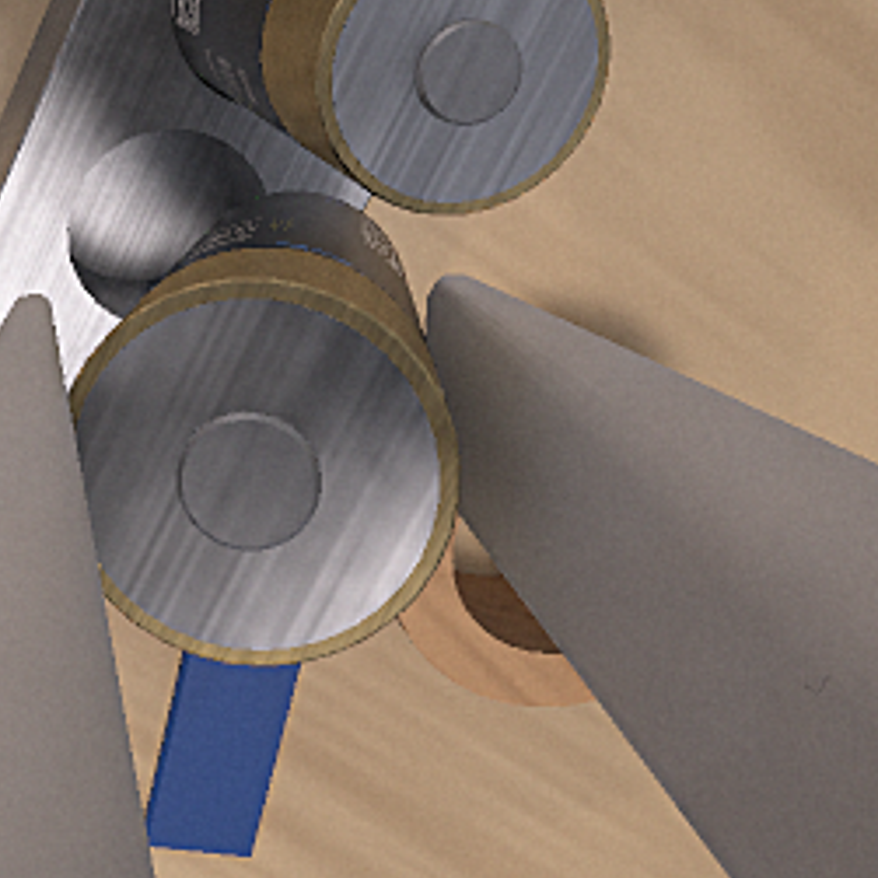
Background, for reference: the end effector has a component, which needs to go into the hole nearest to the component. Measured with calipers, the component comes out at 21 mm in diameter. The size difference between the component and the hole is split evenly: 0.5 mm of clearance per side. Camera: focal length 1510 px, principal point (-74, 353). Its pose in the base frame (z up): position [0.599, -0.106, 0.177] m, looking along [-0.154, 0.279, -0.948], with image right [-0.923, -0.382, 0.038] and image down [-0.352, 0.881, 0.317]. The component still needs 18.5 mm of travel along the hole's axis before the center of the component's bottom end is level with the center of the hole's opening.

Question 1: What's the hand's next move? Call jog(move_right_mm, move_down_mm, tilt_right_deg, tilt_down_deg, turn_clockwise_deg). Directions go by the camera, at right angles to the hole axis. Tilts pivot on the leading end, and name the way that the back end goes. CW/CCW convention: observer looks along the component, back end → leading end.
jog(-8.6, -2.3, 17, 8, 0)
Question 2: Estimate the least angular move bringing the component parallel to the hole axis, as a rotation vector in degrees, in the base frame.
[-1, -19, 0]
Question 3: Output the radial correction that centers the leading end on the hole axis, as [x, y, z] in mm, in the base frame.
[8.8, 1.2, 0.0]
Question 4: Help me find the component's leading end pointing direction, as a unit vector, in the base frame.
[-0.33, 0.02, -0.94]
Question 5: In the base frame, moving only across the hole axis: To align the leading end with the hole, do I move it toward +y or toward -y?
+y
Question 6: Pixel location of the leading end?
(293, 299)
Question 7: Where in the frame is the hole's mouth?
(169, 230)
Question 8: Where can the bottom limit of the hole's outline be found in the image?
(164, 328)
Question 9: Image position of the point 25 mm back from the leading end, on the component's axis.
(283, 340)
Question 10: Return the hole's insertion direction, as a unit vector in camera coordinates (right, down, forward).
[-0.04, -0.32, 0.95]
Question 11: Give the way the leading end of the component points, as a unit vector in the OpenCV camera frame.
[0.26, -0.17, 0.95]
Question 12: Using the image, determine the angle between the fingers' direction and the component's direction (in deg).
16
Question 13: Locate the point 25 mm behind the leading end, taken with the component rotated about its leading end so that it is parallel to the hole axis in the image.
(376, 387)
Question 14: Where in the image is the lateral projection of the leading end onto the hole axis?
(206, 277)
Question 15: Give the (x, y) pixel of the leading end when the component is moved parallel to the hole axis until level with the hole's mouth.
(247, 250)
